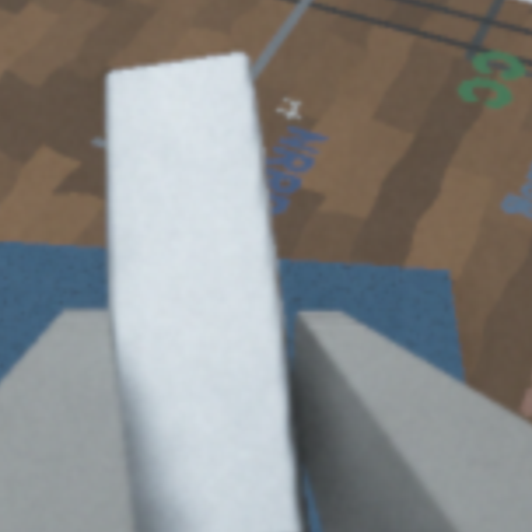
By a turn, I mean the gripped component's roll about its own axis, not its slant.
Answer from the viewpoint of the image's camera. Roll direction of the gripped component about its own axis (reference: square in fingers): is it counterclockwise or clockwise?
Counterclockwise
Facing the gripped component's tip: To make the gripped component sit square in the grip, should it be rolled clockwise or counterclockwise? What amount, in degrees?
Counterclockwise, 12 deg
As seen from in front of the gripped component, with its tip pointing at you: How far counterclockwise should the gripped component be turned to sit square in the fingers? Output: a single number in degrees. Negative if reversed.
12
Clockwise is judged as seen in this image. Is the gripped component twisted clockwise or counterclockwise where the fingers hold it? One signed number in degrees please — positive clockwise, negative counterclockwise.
-12
